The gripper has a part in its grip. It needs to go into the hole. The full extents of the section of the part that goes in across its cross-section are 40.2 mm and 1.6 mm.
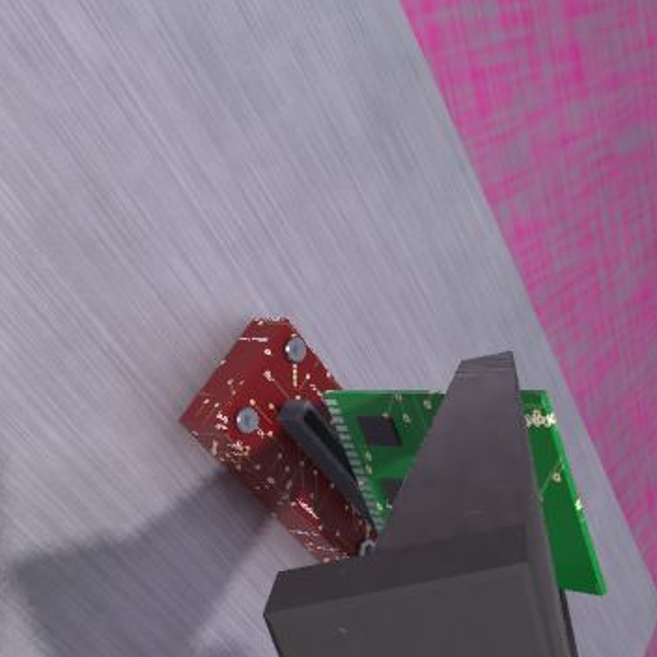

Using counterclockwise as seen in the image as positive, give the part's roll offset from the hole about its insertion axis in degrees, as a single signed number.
-24
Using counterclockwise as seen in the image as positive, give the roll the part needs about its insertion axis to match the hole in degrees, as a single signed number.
24
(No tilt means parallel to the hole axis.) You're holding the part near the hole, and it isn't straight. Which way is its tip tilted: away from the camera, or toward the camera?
away
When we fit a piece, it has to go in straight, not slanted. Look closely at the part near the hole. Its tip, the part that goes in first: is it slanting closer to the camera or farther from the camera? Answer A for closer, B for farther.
B
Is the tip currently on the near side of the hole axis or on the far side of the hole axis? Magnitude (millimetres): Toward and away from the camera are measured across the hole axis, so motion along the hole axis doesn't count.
Near side, 33 mm
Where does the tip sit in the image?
[358, 477]
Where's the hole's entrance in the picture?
[350, 466]
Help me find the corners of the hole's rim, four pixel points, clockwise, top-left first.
[309, 408], [393, 507], [387, 517], [302, 419]
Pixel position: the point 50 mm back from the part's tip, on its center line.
[528, 493]
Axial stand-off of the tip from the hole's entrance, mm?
33 mm
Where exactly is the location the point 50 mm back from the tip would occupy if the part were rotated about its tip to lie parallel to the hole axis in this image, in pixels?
[559, 498]
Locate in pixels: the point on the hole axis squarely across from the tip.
[452, 476]
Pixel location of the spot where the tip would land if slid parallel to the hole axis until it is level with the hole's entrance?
[249, 466]
